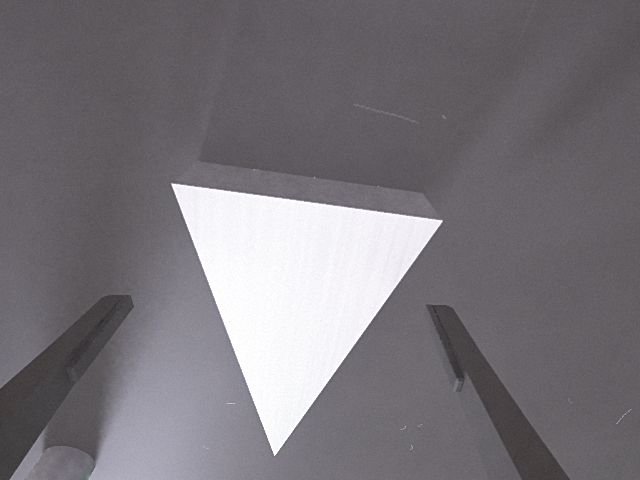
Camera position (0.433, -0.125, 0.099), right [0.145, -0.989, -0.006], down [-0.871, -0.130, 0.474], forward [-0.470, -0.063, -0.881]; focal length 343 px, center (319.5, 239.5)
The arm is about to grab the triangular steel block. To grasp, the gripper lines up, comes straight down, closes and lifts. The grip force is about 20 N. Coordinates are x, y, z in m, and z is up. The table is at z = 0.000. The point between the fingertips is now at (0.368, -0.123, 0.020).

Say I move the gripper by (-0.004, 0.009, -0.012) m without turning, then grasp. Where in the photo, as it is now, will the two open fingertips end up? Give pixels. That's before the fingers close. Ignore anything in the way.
(123, 283) and (383, 292)

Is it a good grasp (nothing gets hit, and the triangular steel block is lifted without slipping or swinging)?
Yes

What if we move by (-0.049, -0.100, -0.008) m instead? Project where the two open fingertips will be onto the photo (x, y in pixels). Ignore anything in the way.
(416, 417) and (627, 422)

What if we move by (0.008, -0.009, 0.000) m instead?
(162, 280) and (463, 290)
